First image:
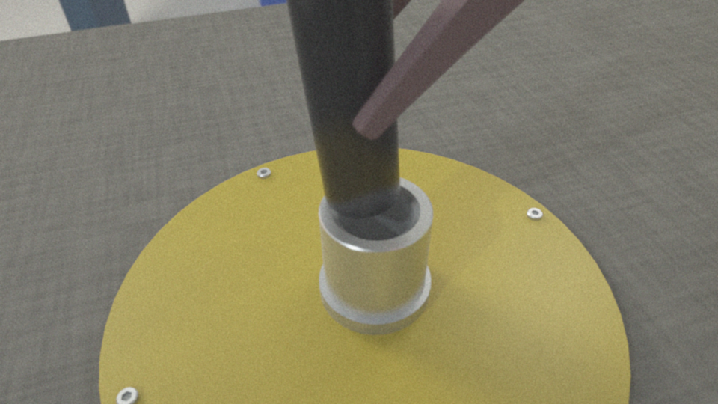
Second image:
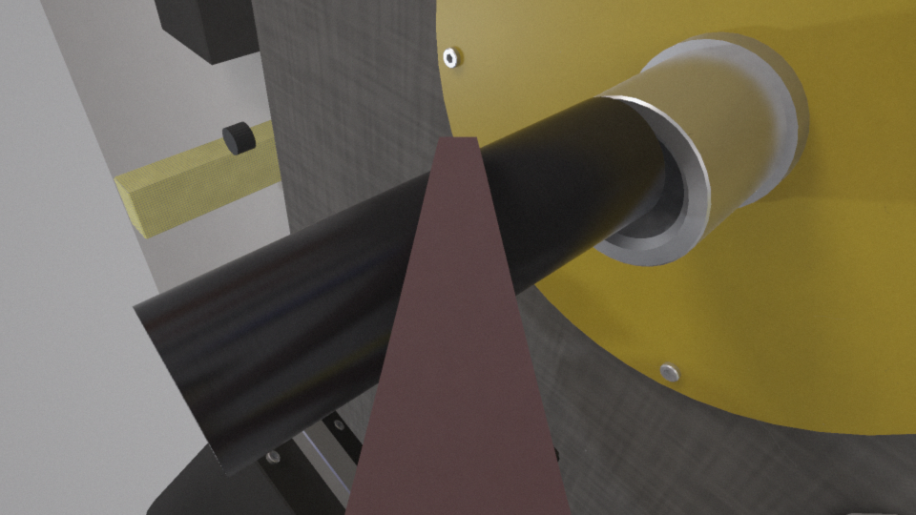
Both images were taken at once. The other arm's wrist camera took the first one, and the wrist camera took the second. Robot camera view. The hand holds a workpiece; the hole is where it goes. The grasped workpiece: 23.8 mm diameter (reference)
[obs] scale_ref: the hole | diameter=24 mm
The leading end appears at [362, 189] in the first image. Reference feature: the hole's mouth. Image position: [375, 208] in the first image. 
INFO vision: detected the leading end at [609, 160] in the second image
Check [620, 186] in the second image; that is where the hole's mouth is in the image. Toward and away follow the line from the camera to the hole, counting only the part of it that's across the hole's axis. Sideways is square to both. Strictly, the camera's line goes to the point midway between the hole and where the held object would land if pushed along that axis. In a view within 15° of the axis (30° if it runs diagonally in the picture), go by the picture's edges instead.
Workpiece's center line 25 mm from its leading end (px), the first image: [354, 126]
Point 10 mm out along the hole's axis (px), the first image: [376, 184]
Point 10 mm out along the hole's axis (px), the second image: [590, 207]
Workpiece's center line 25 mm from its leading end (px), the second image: [511, 213]
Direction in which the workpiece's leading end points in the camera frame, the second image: [0.77, -0.43, 0.47]
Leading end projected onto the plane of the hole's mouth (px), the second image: [619, 154]
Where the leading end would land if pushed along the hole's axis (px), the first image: [362, 197]
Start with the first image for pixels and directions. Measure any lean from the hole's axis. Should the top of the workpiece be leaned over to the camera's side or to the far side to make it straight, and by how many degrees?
To the far side, 4.2 degrees.
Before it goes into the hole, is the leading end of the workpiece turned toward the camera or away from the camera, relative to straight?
away
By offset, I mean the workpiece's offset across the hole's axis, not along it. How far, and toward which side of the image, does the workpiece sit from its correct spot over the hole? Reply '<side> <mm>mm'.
left 4.2mm
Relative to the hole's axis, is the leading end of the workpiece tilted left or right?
Right
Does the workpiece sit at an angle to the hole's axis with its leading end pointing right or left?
Right
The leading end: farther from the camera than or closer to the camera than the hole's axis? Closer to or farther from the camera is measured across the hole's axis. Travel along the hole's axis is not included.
Farther
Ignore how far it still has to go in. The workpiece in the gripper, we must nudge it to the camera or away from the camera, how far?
To the camera, 5.2 mm.
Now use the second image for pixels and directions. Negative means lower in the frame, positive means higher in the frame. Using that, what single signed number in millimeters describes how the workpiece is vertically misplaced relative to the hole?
+5.3 mm
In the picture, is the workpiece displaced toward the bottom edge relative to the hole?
No
